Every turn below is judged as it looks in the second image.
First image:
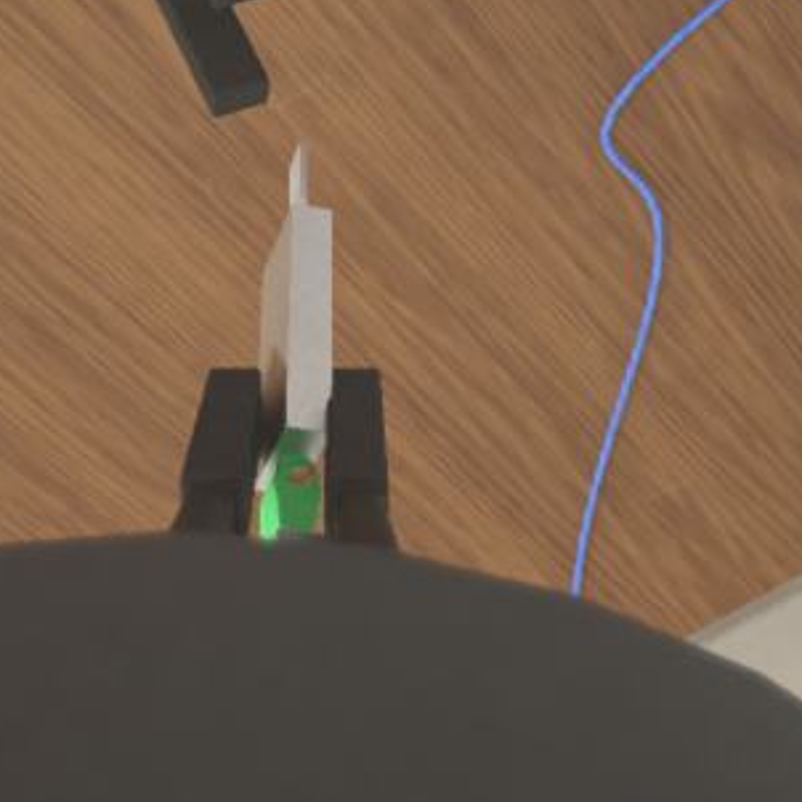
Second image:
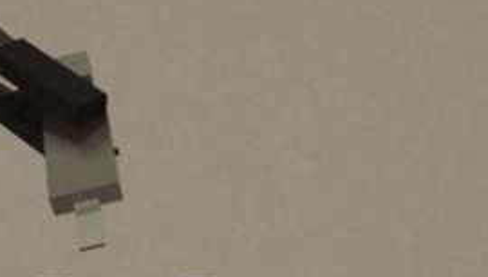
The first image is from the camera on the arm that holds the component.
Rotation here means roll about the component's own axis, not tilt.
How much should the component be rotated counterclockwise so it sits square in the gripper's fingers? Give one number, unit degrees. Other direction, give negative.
-16
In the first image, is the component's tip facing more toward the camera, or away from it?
Away
